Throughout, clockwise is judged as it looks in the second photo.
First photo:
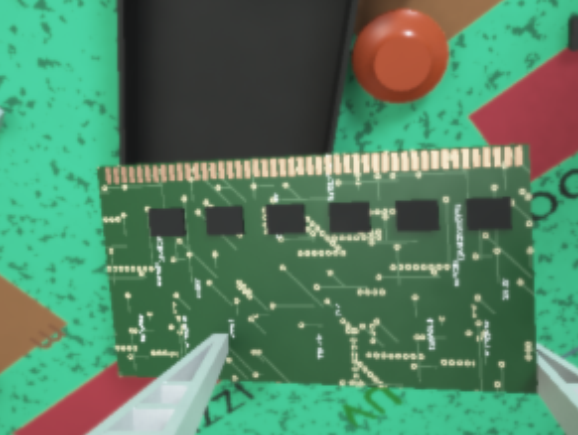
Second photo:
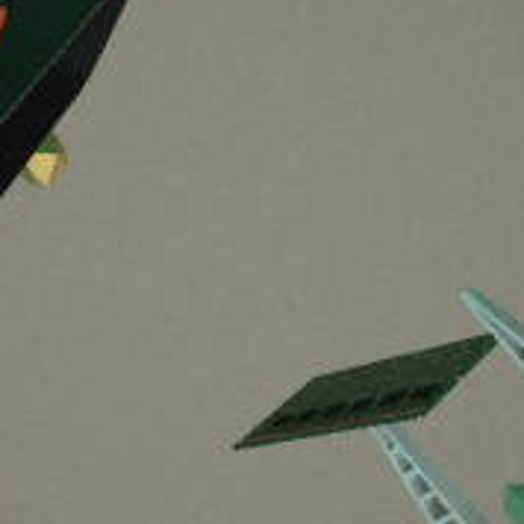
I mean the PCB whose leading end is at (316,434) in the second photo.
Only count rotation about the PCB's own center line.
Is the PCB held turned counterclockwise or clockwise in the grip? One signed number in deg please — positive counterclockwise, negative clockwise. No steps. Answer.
-16
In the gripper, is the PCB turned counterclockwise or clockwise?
clockwise
